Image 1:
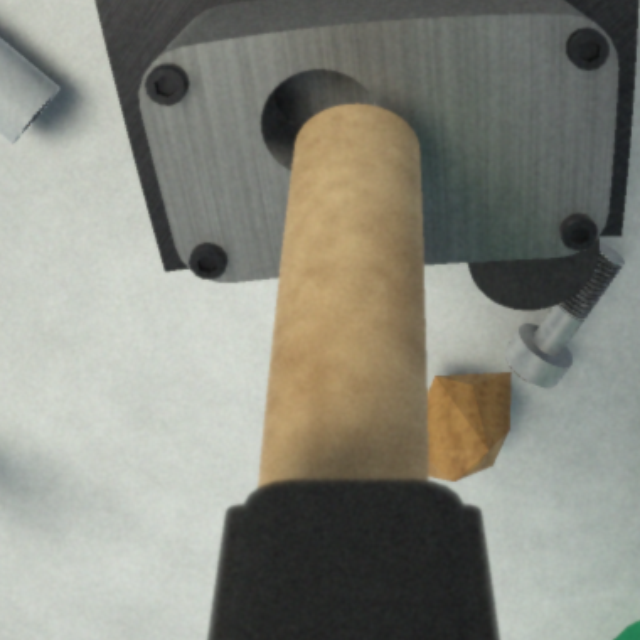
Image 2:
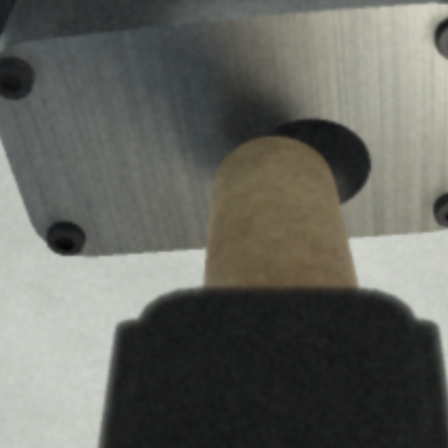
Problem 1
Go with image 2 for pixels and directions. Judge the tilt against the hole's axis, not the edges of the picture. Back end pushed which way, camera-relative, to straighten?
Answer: Away from the camera.

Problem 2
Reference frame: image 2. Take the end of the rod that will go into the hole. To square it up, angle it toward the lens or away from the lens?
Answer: Toward the lens

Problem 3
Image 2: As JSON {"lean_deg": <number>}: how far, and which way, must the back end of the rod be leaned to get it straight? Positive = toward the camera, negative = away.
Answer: {"lean_deg": -19}

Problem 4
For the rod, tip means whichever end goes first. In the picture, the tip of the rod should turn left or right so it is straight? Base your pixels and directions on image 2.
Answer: right

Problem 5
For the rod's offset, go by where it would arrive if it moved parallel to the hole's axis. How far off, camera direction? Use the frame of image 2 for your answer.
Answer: 0.9 mm too close to the camera.

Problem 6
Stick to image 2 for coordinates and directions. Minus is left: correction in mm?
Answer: 5.8 mm
